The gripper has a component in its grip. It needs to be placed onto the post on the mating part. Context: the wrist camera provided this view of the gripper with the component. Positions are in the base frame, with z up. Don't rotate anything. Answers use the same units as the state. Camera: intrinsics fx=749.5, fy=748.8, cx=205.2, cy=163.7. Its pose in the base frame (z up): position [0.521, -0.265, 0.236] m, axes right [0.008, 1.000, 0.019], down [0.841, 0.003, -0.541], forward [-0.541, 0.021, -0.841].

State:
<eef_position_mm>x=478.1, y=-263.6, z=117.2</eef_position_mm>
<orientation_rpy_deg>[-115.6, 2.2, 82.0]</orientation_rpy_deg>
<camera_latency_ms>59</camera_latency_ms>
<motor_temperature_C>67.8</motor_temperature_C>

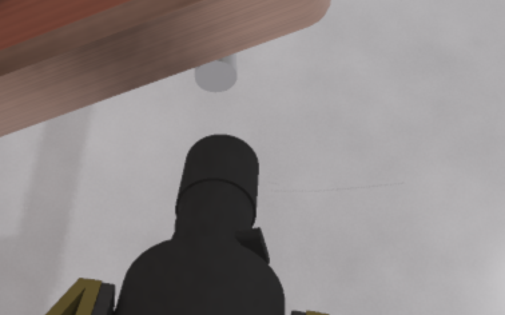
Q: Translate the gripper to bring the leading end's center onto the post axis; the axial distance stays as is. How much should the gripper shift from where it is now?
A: x=0.8, y=-0.5, z=-6.5
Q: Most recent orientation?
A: [-115.6, 2.2, 82.0]
